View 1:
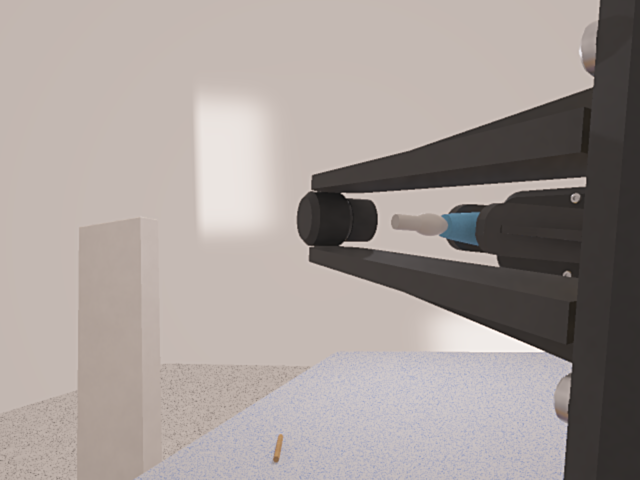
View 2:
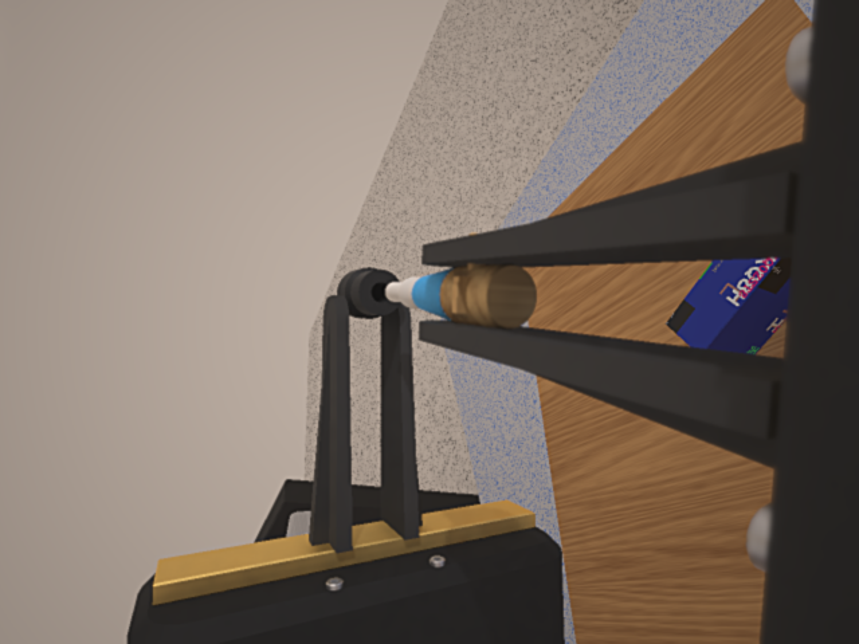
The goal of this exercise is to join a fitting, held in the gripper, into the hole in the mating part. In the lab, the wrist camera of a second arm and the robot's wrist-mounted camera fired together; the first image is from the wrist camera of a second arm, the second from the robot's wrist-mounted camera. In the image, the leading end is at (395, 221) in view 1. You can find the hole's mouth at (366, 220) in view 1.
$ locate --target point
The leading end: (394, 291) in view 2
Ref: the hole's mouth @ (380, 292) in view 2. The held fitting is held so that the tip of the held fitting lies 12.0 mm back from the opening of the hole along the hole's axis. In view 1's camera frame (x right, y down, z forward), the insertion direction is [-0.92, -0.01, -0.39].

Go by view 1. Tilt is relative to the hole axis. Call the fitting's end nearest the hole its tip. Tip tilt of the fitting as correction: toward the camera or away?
As correction, the tip should be tilted 2° toward the camera.

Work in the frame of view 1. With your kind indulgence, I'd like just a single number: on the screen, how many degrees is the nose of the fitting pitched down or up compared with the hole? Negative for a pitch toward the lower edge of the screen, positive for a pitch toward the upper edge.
+3°

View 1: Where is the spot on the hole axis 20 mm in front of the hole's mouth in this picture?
(412, 222)

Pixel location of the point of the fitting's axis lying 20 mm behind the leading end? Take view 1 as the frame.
(439, 225)

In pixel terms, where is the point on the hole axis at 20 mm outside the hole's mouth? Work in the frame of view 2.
(403, 290)

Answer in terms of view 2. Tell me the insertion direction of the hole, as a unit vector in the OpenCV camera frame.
[-0.43, -0.03, 0.90]

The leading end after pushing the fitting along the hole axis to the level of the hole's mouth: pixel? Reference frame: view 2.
(381, 292)

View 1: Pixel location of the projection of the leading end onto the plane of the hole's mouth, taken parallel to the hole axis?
(366, 220)

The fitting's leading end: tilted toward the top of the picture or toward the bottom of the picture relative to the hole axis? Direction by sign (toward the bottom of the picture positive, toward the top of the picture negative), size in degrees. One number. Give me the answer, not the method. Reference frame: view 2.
-3
